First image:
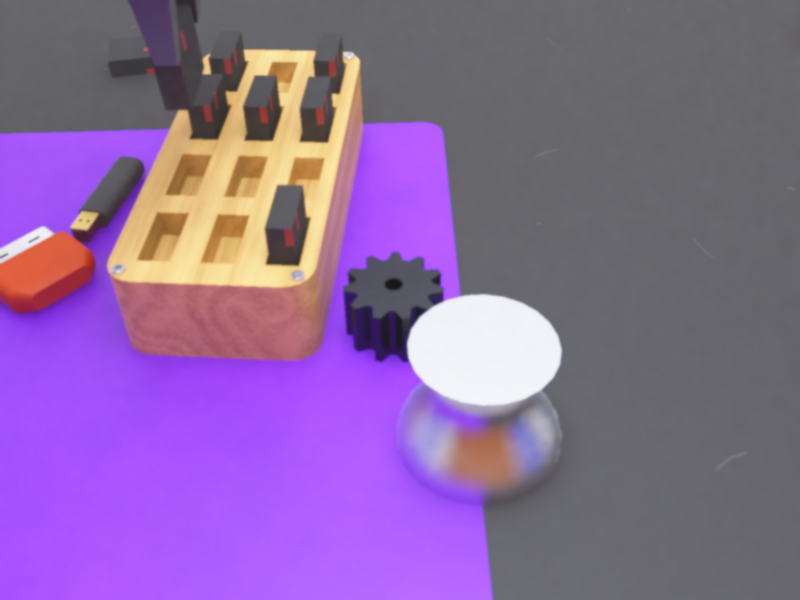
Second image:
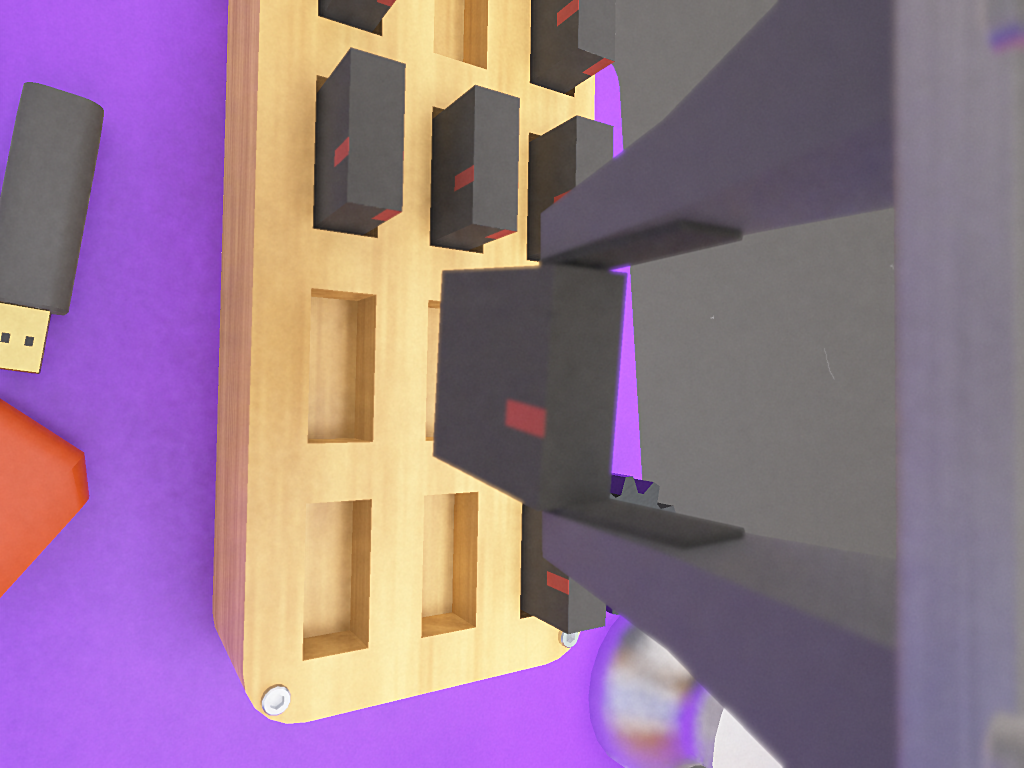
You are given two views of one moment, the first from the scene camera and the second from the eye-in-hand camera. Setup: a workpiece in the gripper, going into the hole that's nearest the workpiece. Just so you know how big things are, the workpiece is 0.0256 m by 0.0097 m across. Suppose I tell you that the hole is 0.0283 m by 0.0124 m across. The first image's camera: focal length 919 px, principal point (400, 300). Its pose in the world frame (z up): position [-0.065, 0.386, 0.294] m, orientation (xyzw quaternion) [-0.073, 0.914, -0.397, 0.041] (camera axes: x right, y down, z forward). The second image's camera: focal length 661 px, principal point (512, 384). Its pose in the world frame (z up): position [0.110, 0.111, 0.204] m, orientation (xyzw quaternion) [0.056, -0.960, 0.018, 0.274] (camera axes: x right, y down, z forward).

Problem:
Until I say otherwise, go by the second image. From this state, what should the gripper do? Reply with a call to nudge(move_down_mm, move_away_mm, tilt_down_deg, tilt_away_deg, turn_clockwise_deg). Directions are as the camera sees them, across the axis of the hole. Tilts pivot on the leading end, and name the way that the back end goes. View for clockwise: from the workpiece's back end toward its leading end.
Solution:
nudge(-1.1, -5.5, -7, 1, 2)
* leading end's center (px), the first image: (185, 88)
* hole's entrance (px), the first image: (189, 174)
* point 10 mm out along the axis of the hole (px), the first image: (184, 153)
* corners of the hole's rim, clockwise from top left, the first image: (182, 153), (212, 154), (196, 196), (164, 195)
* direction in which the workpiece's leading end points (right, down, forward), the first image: [0.03, 0.64, 0.77]
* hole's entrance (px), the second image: (342, 367)
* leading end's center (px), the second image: (468, 365)
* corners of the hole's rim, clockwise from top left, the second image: (311, 288), (376, 294), (373, 442), (307, 443)
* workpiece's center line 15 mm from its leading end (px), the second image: (525, 377)
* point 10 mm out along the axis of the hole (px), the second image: (360, 365)
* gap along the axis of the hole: 39.0 mm
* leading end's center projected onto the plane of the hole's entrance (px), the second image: (371, 370)
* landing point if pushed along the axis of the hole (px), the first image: (202, 175)
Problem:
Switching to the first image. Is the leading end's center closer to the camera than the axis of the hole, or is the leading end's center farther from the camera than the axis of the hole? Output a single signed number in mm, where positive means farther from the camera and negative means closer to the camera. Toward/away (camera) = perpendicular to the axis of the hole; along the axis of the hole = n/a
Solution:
-2.4
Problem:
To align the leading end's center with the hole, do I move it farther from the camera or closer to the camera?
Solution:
farther
